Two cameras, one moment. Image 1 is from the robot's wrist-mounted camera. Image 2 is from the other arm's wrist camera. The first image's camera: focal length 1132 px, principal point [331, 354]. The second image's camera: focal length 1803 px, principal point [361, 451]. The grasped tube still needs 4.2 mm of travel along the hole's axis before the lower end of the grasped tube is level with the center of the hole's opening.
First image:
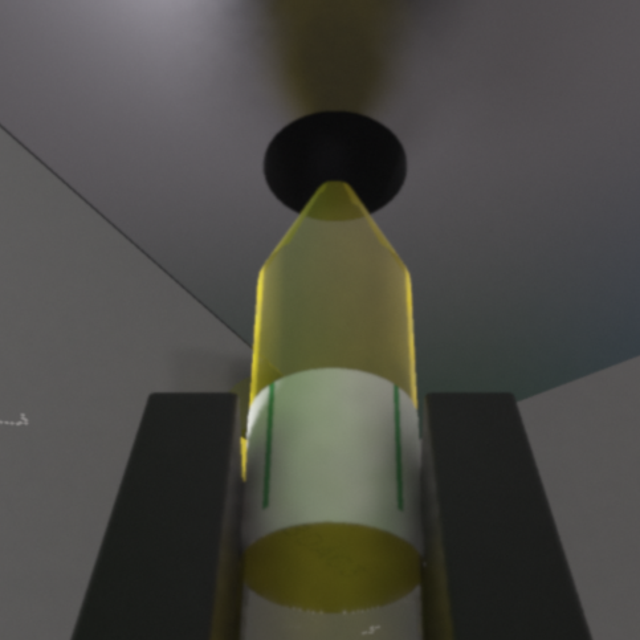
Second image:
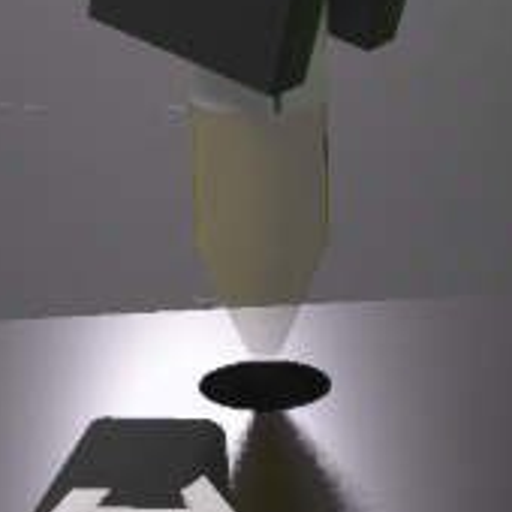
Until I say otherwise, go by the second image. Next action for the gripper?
It's lined up and straight, so guide it straight in.
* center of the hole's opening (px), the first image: [335, 168]
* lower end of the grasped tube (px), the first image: [335, 194]
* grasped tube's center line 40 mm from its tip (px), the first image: [332, 523]
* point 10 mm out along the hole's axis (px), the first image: [335, 233]
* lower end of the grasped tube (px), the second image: [264, 351]
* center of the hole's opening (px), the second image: [264, 384]
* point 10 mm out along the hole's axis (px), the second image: [263, 303]
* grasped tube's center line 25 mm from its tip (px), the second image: [259, 138]
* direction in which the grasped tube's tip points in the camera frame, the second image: [0.00, 0.91, 0.42]
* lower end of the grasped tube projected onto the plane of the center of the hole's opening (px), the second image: [265, 384]
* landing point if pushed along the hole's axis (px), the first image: [335, 168]
